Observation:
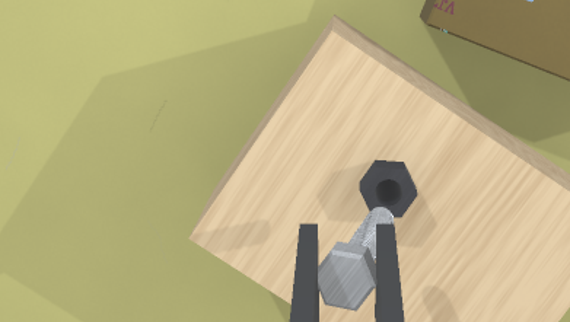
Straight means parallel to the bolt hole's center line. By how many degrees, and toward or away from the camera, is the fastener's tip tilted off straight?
9 degrees, away from the camera.
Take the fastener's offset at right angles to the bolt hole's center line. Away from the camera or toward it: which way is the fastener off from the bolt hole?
away
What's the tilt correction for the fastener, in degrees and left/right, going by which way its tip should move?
10° left
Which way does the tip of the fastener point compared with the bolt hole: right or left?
Right
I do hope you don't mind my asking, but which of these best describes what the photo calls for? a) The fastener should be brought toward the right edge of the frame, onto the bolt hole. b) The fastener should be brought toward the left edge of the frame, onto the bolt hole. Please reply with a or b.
a
